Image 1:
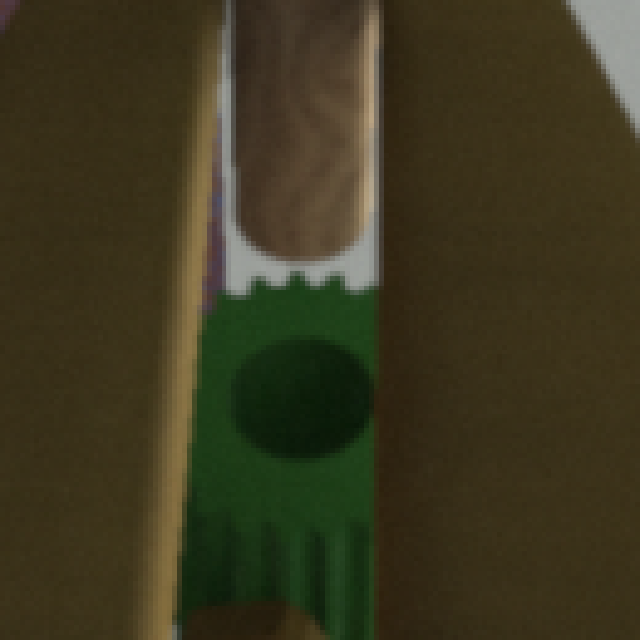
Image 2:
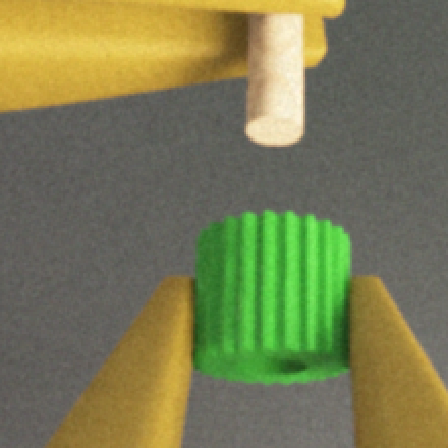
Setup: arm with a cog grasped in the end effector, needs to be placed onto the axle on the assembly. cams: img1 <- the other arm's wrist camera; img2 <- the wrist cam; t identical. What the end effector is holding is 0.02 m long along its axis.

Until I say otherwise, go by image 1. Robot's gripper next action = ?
It's lined up and straight, so push it straight on.
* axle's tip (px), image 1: (302, 210)
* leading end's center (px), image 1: (302, 396)
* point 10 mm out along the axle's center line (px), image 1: (302, 311)
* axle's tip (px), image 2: (274, 131)
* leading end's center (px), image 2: (273, 242)
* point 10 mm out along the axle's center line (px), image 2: (274, 187)
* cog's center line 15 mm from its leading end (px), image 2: (272, 337)
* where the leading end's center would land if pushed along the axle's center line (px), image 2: (274, 131)
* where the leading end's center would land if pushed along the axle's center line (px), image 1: (302, 210)

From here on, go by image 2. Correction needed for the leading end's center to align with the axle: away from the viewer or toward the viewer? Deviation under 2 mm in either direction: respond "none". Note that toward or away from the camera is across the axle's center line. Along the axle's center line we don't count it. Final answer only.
none
